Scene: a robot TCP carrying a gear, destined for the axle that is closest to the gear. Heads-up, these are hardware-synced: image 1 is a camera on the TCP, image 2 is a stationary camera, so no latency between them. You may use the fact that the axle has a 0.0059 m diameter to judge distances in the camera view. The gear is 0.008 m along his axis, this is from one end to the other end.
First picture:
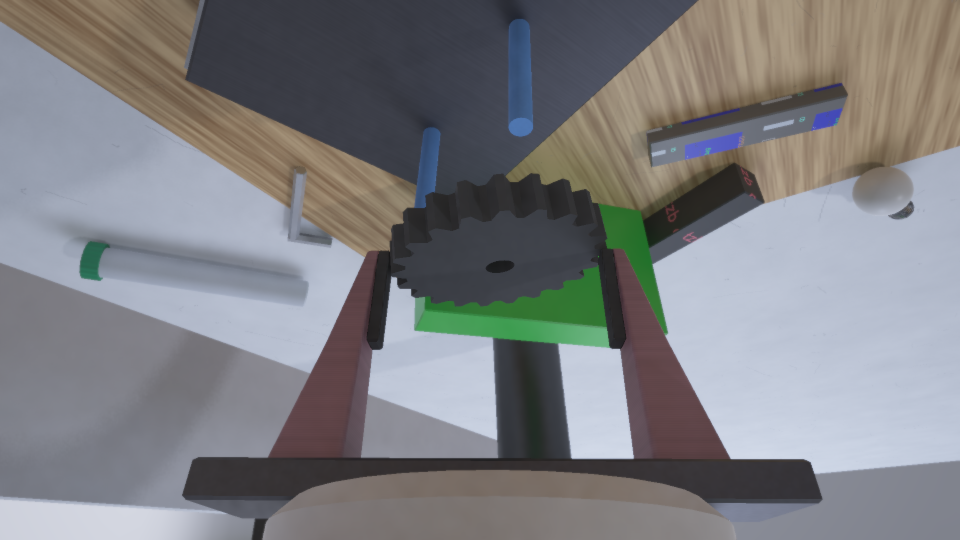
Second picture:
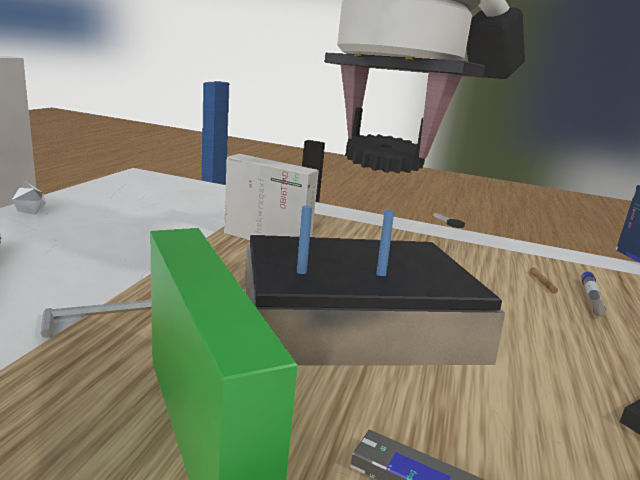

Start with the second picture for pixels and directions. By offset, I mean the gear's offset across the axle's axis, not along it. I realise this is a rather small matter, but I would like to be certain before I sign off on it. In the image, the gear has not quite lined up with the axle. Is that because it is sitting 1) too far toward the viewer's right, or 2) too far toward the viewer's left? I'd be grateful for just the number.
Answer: 2

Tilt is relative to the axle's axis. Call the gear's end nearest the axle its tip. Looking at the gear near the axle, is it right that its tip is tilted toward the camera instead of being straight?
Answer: No

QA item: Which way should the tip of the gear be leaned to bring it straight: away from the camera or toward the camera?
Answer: The tip should be leaned 11° toward the camera.

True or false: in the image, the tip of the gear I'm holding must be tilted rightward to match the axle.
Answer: True

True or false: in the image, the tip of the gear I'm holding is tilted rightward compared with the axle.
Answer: False
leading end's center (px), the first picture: (495,235)
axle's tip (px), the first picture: (520,127)
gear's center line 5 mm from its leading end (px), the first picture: (498,255)
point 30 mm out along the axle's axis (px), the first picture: (522,227)
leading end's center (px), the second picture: (384,158)
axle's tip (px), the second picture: (389,210)
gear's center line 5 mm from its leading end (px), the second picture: (385,150)
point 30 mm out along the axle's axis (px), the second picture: (396,159)
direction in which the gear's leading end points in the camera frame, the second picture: [-0.10, 0.88, 0.47]
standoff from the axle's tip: 29.5 mm
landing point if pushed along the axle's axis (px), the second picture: (378,209)
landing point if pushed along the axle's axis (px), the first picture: (497,137)

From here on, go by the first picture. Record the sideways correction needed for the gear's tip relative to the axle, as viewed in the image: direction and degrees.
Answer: Right, 8°

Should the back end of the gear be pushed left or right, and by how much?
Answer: Left, 8°

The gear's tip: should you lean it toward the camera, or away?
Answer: away

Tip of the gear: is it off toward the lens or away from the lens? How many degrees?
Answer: Toward the lens, 8°

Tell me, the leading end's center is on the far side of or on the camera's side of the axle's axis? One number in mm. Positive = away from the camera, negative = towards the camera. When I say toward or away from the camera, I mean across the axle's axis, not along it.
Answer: 3.2

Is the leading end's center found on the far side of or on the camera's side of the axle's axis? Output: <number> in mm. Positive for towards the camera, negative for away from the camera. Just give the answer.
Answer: -3.2
